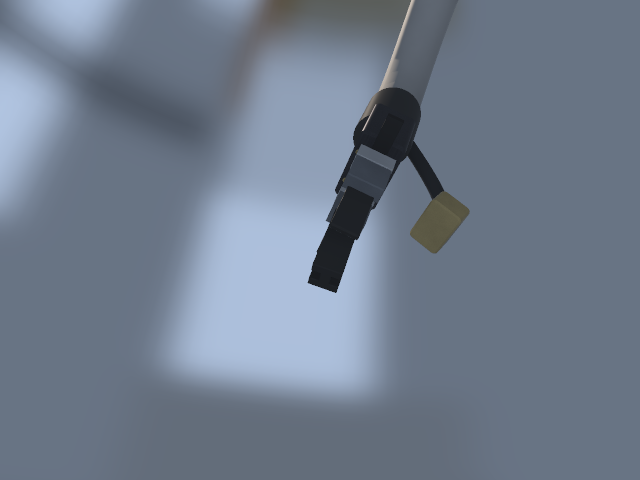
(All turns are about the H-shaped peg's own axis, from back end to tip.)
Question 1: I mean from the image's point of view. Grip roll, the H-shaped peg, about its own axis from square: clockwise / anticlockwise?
Anticlockwise
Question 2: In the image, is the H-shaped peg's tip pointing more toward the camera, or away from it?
Toward
